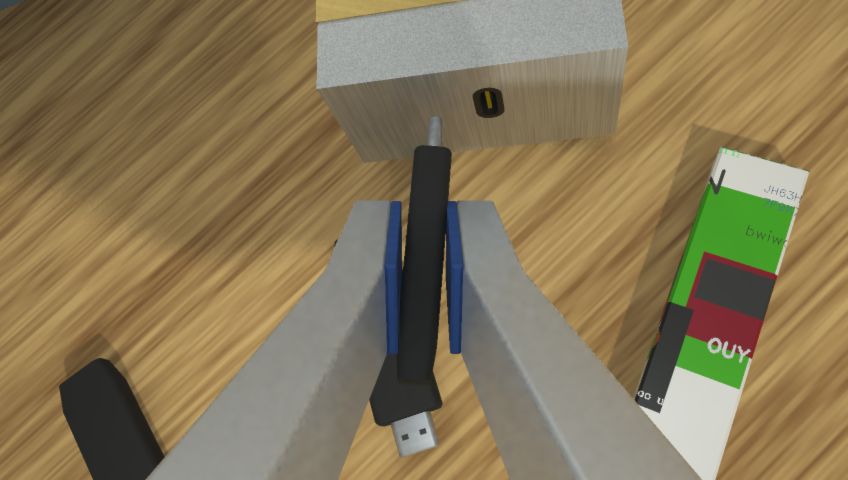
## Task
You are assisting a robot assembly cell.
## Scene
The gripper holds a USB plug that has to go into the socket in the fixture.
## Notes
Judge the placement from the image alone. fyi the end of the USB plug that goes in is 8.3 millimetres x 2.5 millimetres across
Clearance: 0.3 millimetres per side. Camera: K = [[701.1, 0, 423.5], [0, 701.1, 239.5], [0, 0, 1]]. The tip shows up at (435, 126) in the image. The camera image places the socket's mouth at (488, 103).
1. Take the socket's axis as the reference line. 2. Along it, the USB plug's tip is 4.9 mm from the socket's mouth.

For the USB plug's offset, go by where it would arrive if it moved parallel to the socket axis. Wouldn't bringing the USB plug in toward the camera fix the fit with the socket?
No
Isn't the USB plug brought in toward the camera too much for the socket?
Yes
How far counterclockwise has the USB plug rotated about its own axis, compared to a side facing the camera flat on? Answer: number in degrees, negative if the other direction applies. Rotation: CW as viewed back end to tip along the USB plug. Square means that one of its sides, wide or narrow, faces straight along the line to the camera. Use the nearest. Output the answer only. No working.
1.1
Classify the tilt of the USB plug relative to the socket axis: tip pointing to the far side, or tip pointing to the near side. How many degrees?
0.7 deg to the near side
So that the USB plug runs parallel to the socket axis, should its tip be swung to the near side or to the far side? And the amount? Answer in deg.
0.7 deg to the far side
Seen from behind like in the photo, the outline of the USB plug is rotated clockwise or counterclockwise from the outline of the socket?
clockwise
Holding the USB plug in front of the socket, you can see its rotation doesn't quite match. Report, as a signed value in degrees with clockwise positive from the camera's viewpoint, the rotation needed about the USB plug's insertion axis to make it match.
-11.1 degrees
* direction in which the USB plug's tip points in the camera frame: [0.08, -0.95, 0.30]
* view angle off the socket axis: 60.3 deg
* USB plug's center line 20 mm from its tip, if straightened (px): (440, 228)
